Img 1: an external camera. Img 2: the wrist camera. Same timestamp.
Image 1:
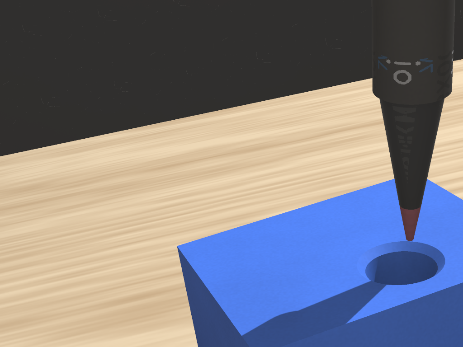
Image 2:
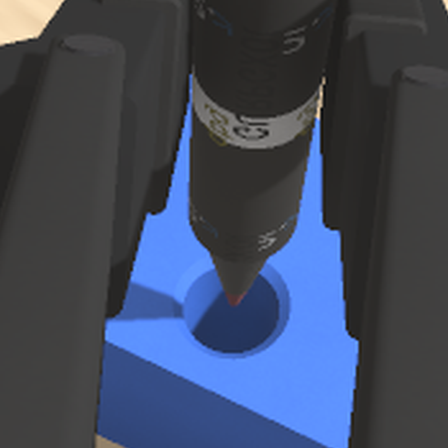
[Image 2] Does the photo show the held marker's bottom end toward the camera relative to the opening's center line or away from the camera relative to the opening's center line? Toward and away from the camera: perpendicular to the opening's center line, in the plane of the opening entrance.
toward

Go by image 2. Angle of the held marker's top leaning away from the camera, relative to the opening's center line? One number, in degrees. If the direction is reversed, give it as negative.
-6.1

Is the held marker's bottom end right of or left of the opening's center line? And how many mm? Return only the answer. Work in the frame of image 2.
0 mm
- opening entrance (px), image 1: [400, 262]
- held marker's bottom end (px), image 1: [409, 239]
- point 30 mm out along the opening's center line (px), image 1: [390, 149]
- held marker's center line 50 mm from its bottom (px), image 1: [412, 39]
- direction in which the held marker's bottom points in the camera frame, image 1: [0.08, 0.88, 0.46]
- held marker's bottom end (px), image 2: [234, 301]
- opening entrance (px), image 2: [231, 303]
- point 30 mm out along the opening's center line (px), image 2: [239, 220]
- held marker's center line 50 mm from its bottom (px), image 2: [246, 179]
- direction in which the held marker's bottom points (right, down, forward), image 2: [-0.09, 0.55, 0.83]
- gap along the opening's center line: 7 mm
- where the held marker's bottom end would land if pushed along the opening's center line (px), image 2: [232, 320]
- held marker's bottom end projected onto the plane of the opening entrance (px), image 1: [412, 265]

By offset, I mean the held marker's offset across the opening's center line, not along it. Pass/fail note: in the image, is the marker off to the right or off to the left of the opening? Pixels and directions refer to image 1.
Off to the right

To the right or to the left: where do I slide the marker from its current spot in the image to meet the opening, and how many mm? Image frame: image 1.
To the left, 3 mm
